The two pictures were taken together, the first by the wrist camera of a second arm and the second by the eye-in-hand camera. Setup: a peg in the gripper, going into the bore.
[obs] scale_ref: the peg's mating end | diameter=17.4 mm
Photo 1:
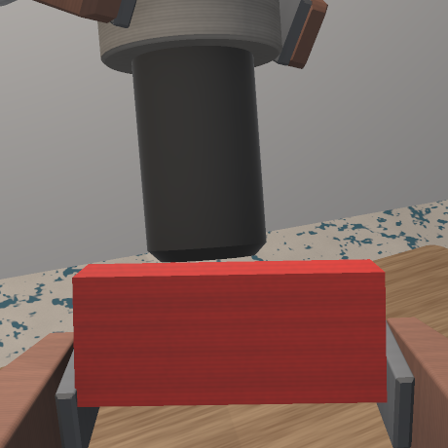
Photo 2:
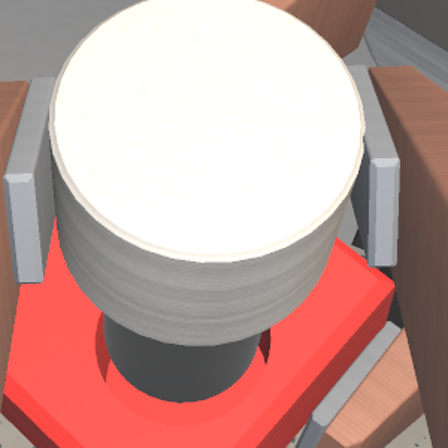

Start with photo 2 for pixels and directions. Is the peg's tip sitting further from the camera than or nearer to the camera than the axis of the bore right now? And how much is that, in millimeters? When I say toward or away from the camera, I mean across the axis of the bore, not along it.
Further, 0.4 mm
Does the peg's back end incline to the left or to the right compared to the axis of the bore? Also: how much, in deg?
Right, 5 degrees
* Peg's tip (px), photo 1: (208, 258)
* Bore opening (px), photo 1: (205, 263)
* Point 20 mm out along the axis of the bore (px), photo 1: (203, 126)
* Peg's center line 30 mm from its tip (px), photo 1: (192, 49)
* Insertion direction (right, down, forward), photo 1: [0.02, 1.00, 0.02]
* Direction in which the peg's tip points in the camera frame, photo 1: [0.07, 0.99, 0.08]
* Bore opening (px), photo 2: (183, 337)
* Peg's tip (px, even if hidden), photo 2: (181, 331)
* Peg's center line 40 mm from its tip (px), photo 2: (204, 153)
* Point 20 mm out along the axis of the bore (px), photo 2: (176, 262)
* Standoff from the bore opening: 0.7 mm
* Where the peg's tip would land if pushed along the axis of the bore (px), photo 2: (182, 333)
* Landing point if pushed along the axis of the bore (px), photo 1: (208, 263)
